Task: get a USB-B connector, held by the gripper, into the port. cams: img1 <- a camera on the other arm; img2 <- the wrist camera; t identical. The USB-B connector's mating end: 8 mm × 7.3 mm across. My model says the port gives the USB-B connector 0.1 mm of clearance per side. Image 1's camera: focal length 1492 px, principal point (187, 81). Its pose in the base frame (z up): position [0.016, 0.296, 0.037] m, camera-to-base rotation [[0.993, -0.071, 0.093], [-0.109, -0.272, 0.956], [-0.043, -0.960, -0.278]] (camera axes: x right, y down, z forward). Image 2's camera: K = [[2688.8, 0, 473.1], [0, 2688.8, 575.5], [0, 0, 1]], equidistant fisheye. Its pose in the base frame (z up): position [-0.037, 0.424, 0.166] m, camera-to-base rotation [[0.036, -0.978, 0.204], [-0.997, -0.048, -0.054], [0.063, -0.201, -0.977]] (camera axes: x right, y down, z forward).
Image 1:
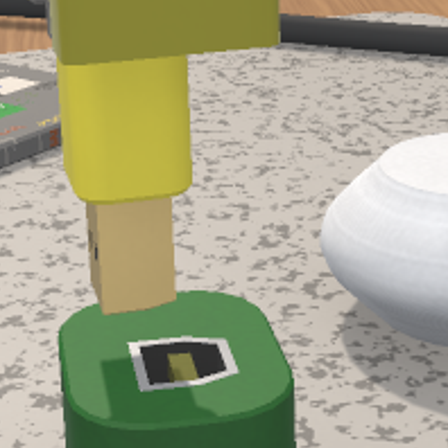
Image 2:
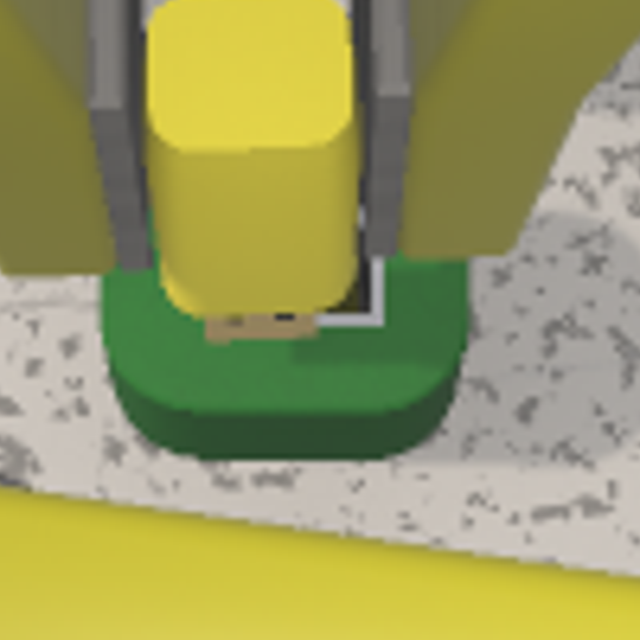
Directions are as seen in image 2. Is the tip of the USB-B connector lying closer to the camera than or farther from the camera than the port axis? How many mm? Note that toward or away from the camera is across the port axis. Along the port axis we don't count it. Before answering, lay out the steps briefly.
Image 2: tip at (259, 292), port at (317, 265)
Image 1: tip at (134, 295), port at (183, 361)
Let g be the gap along the axis, d the offset away from image 2's camera, and s the offset to the right in image 2
s ≈ -4.4 mm
In image 2 it looks -2.1 mm out along the axis: 0.31 g + 0.95 d + 0.03 s = -2.1
In image 1 it looks 6.6 mm out along the axis: 0.89 g + 0.07 d - 0.45 s = 6.6
Solving: g = 5.5 mm, d = -3.9 mm
Answer: closer, 3.9 mm

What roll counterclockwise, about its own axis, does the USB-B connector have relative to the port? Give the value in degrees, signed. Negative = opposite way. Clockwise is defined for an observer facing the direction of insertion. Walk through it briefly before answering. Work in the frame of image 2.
Across its tip, its midline runs from (204, 295) to (313, 290)
Matched to the port, that would run from (204, 292) to (313, 293)
So it's rolled about 4° counterclockwise
Answer: 4
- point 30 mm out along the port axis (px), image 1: (168, 61)
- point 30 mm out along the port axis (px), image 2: (320, 122)
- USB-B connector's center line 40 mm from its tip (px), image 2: (250, 89)
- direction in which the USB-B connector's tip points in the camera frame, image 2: [-0.06, 0.20, 0.98]
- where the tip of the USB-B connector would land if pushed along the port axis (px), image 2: (260, 314)
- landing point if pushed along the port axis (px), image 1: (136, 346)
